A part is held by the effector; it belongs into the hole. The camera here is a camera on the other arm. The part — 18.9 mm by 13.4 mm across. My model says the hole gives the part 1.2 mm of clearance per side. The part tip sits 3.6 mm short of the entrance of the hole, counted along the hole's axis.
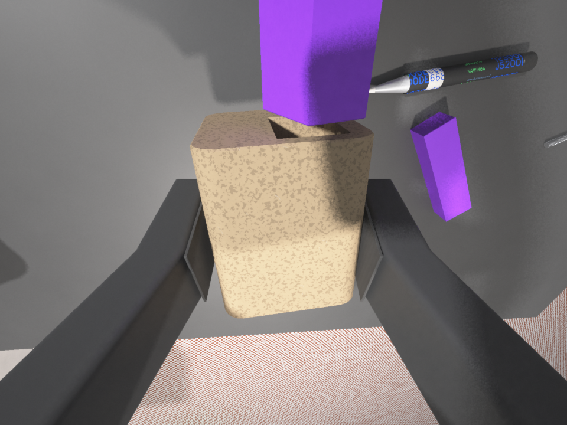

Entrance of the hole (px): (304, 124)
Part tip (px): (310, 113)
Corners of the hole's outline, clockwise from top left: (267, 117), (324, 113), (351, 133), (276, 139)
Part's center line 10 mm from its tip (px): (312, 60)
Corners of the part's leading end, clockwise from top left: (263, 109), (311, 104), (365, 118), (308, 126)
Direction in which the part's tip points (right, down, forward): [0.00, 0.86, 0.51]
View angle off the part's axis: 79 deg
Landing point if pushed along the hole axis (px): (310, 130)
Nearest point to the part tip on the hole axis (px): (304, 108)
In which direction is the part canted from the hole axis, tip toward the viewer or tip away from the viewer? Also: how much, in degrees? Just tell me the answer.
0 deg
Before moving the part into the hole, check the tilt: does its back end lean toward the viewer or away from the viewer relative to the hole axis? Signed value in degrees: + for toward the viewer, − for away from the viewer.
0
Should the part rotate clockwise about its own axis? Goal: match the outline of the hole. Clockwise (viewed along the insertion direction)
Yes
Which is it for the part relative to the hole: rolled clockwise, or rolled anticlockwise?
Anticlockwise
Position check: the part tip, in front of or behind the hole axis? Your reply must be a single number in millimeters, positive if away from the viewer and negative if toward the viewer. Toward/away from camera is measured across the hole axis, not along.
-6.1
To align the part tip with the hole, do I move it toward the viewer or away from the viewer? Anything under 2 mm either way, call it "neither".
Away
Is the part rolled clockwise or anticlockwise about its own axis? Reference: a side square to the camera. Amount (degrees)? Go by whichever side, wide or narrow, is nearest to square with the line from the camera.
Anticlockwise, 34 deg
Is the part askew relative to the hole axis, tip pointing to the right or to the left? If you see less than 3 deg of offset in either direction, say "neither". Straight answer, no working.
neither
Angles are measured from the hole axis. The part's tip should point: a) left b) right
b
